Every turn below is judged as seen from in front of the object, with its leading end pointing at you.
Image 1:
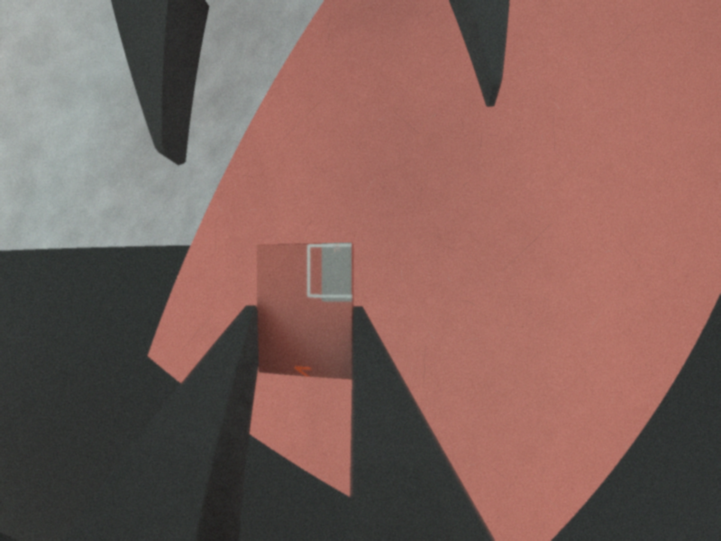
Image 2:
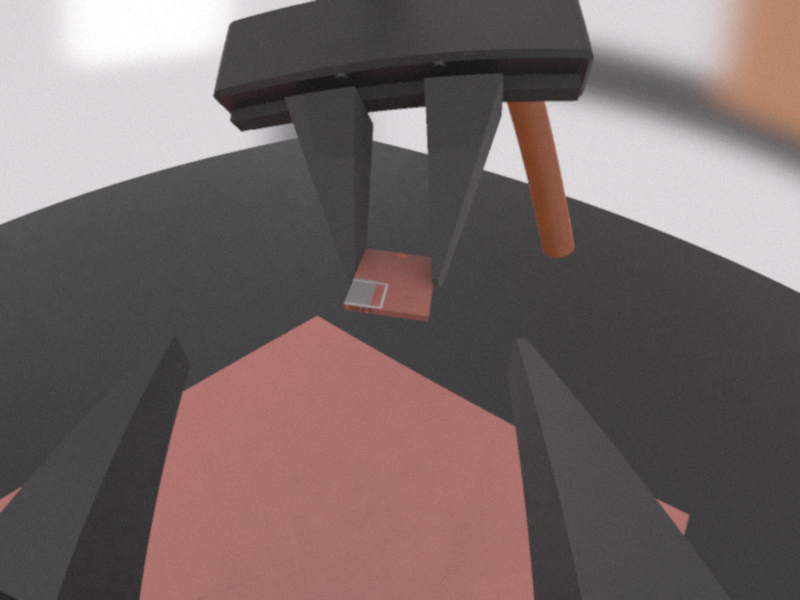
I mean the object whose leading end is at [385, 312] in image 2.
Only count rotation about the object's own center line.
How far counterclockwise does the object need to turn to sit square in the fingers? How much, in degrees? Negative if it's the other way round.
12
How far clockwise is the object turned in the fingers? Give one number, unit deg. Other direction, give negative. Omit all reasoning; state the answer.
12
